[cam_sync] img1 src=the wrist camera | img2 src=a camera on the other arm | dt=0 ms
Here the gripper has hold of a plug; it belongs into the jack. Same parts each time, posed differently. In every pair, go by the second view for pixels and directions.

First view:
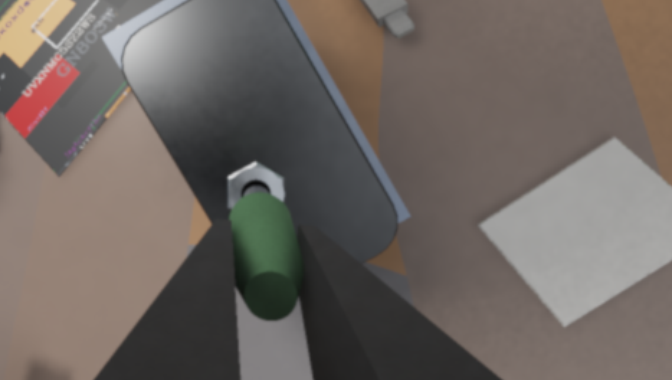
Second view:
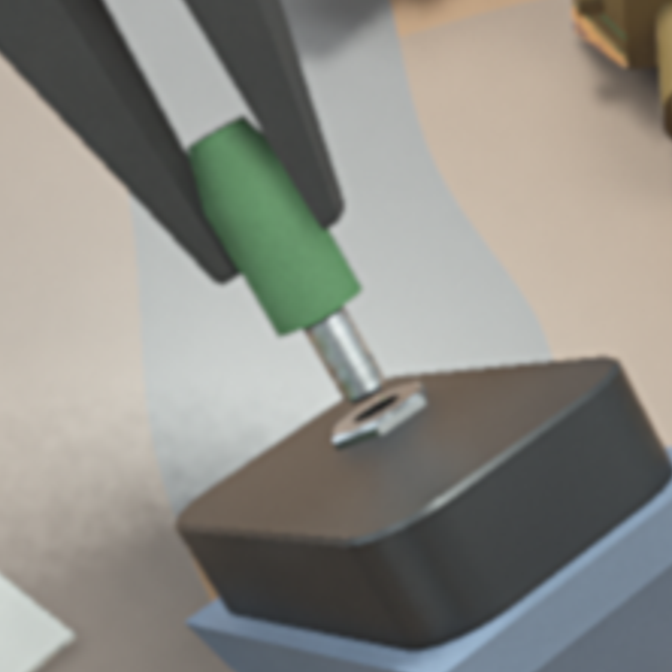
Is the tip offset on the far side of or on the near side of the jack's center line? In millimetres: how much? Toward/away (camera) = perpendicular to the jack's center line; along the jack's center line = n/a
0.0 mm
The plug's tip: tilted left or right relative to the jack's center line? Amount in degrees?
0°
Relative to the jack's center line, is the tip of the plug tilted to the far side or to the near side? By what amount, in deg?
0°
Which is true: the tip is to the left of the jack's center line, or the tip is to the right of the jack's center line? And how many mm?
0.0 mm
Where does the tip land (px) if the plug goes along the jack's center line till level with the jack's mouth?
(375,409)

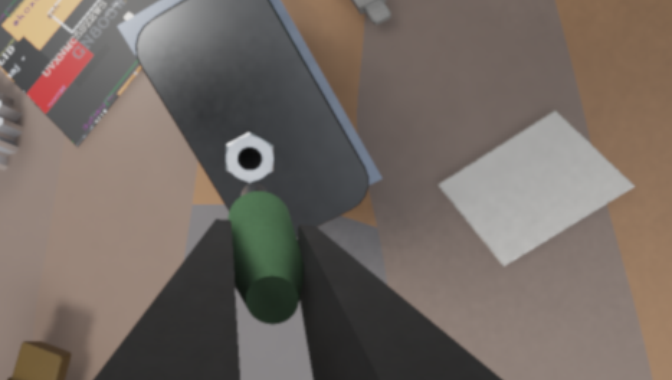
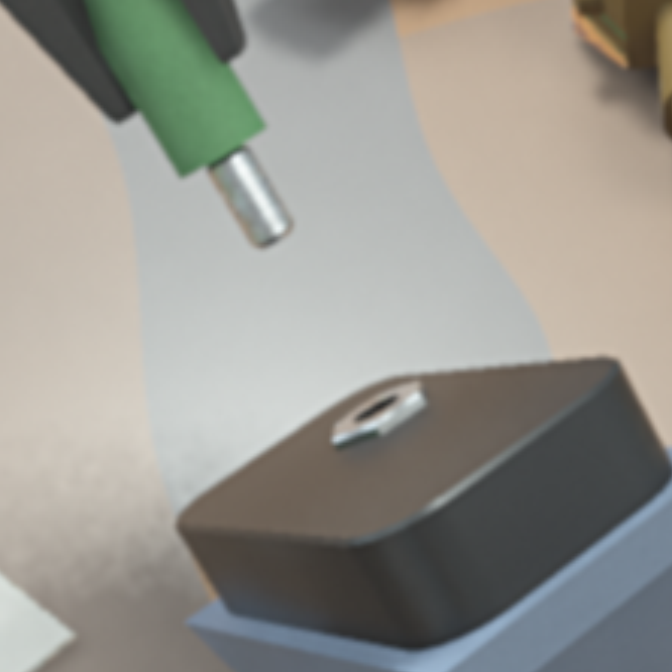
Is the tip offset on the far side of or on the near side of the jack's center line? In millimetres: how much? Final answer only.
1.1 mm to the near side
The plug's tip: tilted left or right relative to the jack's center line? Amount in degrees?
1° right
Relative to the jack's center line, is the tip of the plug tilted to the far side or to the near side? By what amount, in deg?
0°
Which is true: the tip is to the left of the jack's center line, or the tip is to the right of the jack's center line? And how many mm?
0.2 mm left
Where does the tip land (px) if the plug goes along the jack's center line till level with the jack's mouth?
(375,411)

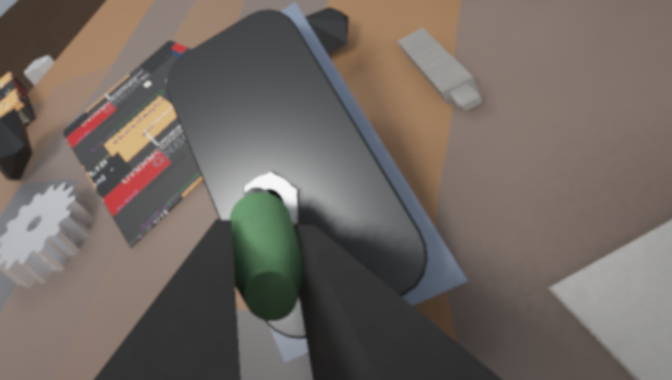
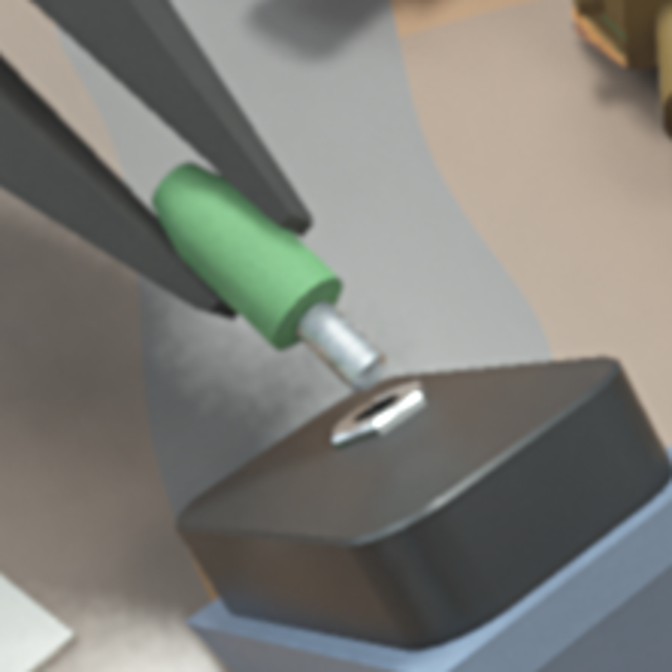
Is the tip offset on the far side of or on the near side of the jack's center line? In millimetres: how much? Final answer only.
1.0 mm to the near side
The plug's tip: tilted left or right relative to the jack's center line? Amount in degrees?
16° right
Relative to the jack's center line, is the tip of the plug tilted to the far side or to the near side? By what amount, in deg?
29° to the near side
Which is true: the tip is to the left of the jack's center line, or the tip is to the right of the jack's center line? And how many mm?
1.6 mm right
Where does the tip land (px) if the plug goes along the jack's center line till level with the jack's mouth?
(388,403)

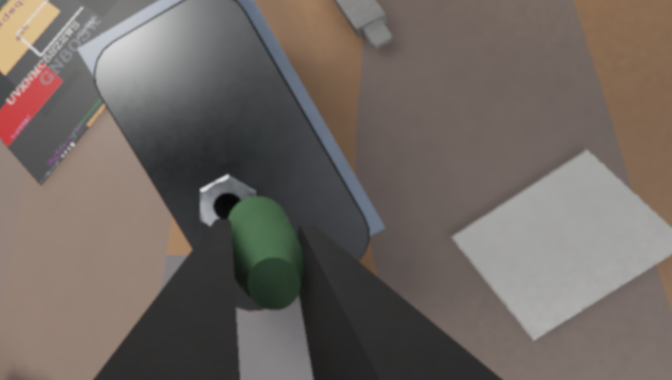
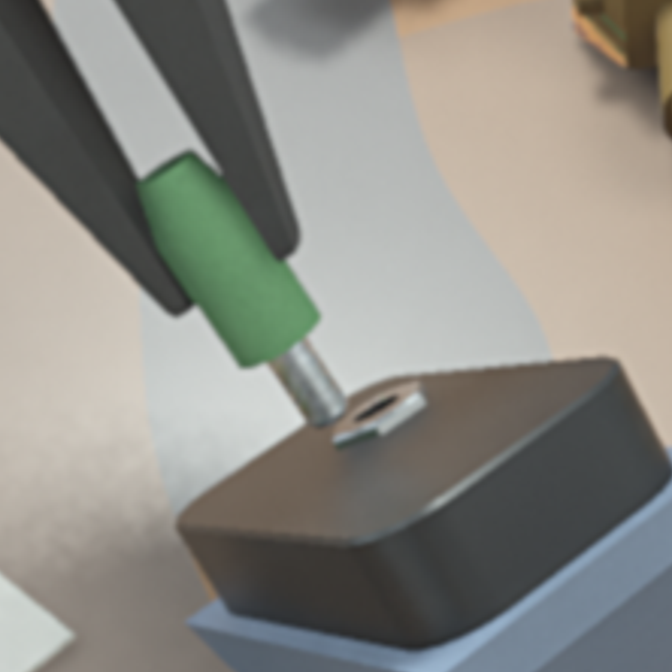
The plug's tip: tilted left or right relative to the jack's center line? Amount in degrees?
3° right
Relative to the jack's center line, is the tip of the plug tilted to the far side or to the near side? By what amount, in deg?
6° to the far side
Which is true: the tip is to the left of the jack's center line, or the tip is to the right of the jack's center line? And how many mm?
5.0 mm left
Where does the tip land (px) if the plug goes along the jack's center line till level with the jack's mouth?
(338,429)

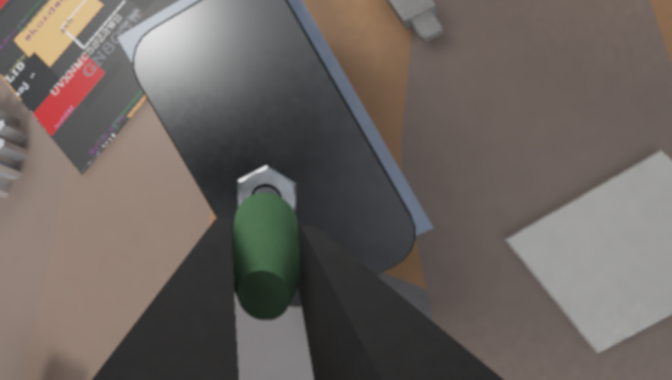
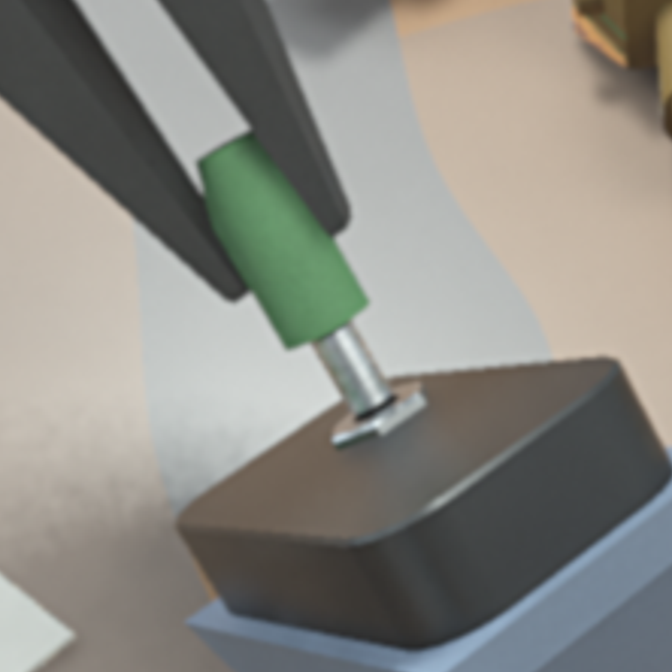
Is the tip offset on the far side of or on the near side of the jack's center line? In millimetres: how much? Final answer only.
0.1 mm to the near side
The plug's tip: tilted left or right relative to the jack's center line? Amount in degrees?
0°
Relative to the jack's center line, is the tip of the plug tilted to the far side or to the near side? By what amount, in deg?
0°
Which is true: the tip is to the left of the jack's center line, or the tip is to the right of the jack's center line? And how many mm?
0.0 mm
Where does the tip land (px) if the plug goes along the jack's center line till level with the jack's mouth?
(375,409)

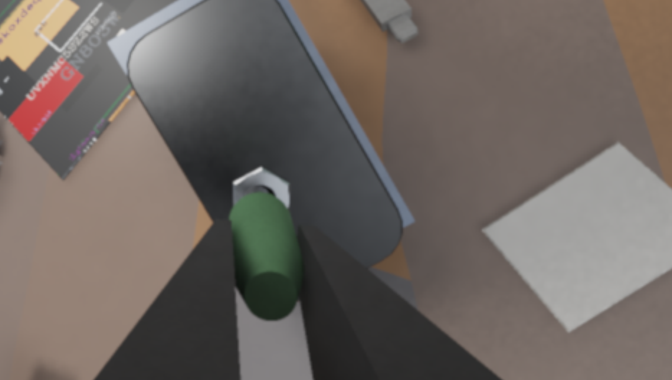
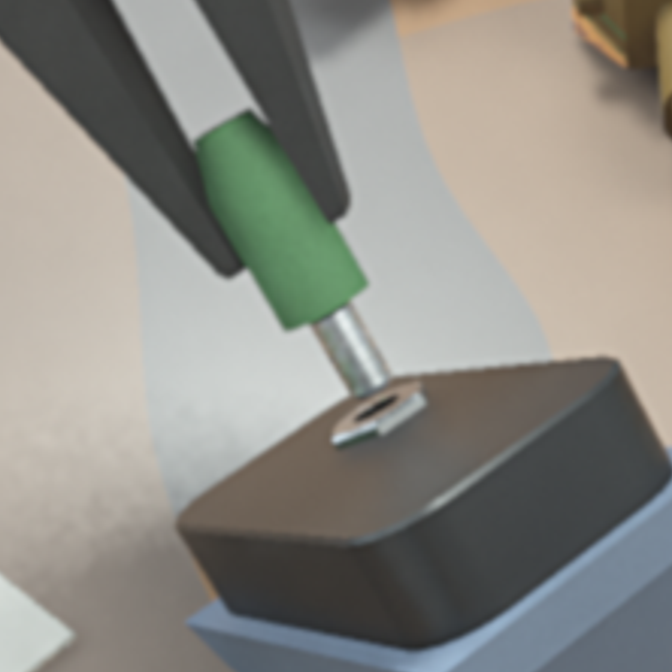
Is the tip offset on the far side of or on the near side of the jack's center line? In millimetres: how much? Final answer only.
1.4 mm to the near side
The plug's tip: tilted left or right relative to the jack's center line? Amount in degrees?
0°
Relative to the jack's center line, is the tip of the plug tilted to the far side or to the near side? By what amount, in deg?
0°
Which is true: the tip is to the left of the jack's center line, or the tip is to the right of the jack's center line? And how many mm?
0.9 mm right
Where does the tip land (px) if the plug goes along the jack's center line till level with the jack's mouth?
(384,407)
